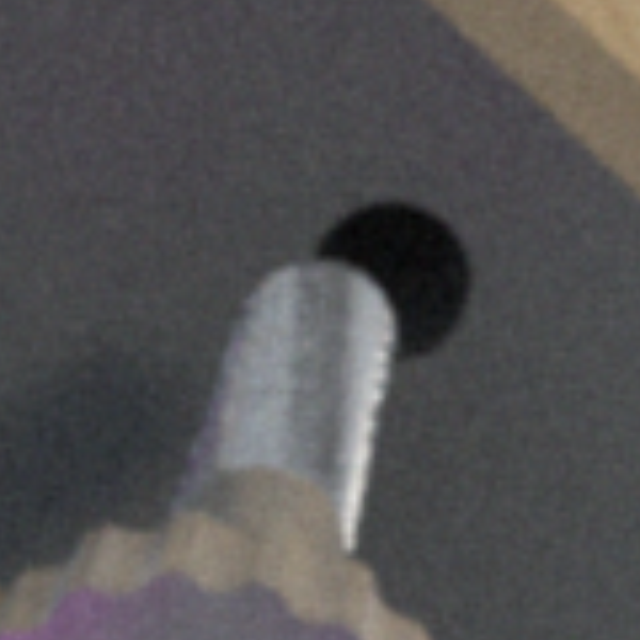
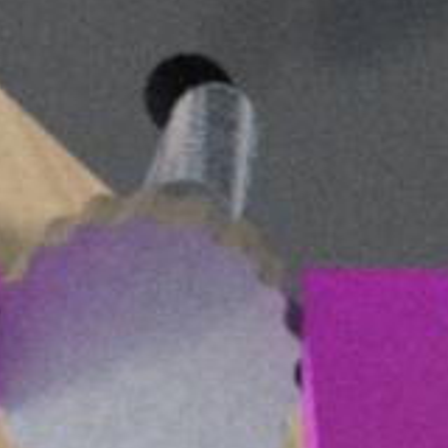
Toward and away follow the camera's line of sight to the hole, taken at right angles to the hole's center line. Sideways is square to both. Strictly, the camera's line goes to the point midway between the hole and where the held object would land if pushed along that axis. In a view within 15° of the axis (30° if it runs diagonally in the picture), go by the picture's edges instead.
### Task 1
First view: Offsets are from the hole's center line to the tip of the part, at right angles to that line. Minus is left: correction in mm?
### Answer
3 mm
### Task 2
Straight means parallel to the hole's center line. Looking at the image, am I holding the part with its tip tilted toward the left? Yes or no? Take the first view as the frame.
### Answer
No
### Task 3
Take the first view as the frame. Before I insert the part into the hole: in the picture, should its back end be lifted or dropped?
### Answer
Lifted
